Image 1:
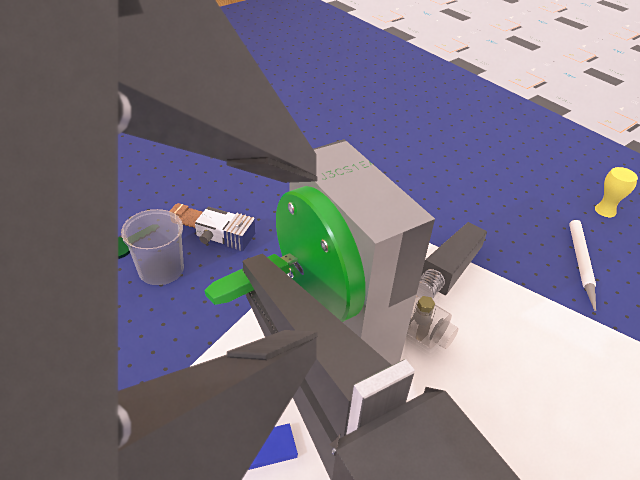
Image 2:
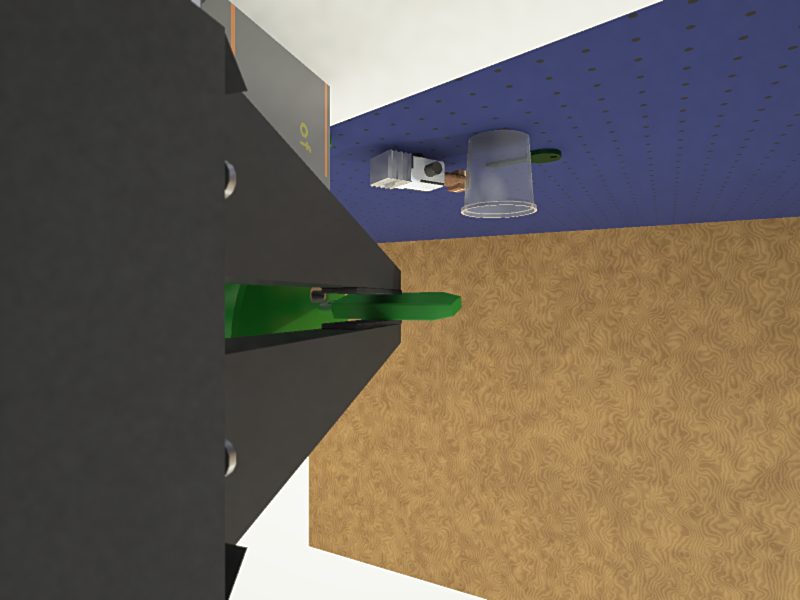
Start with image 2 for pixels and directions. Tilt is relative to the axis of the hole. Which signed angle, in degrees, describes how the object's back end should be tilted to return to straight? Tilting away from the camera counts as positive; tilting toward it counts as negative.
+4°

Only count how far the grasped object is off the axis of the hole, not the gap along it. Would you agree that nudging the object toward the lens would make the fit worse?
No

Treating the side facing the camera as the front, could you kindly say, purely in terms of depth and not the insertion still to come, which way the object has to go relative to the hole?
Toward the front

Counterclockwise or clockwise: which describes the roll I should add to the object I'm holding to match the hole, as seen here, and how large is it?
Clockwise, 16°.

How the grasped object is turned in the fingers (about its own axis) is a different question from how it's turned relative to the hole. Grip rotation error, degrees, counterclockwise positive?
+16°

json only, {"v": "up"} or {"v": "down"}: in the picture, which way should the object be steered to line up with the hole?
{"v": "up"}
